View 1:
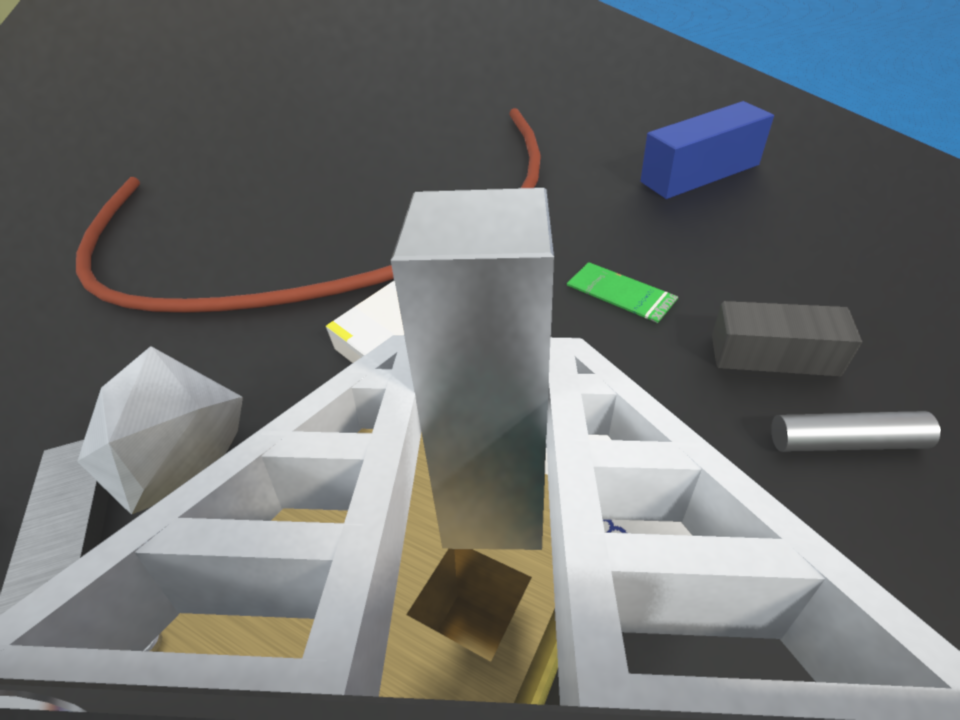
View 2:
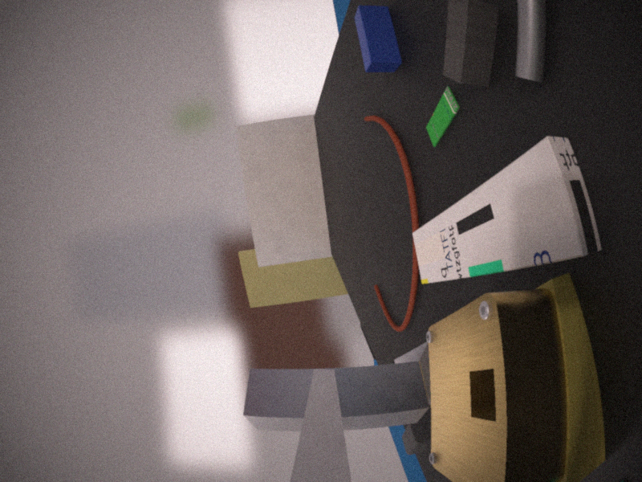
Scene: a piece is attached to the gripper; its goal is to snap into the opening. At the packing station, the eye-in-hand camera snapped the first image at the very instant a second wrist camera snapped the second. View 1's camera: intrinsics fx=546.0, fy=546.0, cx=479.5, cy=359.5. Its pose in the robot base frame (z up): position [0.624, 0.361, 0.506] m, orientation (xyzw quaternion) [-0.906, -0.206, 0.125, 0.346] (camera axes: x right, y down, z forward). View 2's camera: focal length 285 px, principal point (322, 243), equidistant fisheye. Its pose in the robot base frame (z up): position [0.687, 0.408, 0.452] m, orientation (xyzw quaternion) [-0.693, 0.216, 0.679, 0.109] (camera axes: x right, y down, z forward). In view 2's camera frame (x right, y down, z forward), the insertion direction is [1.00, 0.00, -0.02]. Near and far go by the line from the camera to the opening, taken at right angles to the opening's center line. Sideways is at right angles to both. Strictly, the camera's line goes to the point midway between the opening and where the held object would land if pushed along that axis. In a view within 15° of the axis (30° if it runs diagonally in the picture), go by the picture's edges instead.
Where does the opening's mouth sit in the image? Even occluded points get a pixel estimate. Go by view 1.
(470, 595)

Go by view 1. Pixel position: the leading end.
(493, 507)

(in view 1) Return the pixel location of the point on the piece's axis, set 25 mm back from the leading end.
(486, 396)

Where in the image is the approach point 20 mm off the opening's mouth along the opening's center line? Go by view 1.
(468, 532)

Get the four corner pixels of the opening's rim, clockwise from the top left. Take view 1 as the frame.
(453, 540), (532, 577), (490, 661), (405, 614)

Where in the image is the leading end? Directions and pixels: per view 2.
(419, 393)

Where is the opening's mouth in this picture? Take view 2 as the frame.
(481, 394)

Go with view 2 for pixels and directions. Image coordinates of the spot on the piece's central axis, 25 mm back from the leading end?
(336, 401)

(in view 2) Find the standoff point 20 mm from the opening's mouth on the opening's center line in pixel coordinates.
(426, 403)

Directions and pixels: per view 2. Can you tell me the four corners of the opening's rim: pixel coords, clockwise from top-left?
(469, 371), (493, 368), (495, 421), (471, 417)

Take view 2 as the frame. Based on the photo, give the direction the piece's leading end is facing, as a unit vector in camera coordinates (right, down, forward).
[1.00, -0.05, -0.02]

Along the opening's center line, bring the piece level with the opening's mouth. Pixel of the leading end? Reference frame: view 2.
(485, 383)

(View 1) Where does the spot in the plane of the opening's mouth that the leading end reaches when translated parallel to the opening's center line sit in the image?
(492, 583)

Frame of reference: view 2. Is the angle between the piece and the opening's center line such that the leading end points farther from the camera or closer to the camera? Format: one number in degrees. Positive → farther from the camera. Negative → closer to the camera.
-2

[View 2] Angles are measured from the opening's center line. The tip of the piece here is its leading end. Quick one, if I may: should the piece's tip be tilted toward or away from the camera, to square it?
Away

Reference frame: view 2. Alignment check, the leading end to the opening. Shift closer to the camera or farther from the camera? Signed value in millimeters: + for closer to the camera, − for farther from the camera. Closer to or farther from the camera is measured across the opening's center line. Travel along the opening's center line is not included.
-2.9

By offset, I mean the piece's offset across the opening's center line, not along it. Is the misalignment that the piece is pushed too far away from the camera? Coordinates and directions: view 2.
No

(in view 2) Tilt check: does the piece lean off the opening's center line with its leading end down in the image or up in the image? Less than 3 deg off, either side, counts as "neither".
neither

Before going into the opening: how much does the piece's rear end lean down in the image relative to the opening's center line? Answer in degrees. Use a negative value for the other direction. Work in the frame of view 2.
2

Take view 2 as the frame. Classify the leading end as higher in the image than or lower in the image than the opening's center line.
higher

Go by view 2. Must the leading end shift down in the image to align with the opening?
yes

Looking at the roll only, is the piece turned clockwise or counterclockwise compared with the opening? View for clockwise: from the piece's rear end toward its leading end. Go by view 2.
counterclockwise

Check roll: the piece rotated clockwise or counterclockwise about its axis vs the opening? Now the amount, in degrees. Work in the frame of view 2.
25 deg counterclockwise

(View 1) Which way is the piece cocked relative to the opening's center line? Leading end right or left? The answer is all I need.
right

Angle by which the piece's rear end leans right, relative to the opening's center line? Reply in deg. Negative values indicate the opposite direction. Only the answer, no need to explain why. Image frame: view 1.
-2

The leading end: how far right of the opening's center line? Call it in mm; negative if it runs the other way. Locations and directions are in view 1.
4.1
